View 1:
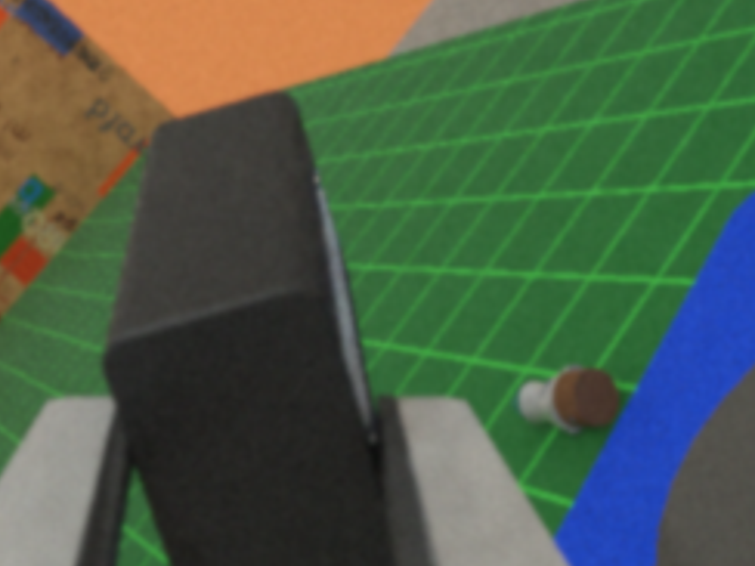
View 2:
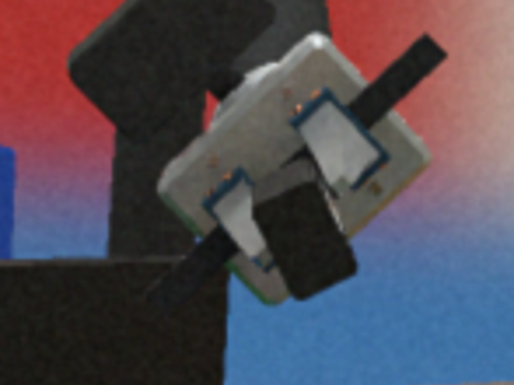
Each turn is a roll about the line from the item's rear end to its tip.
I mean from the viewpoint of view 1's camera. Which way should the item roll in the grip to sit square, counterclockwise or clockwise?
clockwise

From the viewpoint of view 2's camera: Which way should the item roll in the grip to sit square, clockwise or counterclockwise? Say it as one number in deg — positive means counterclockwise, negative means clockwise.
+17

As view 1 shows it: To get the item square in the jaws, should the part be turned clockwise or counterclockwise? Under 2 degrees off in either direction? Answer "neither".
clockwise
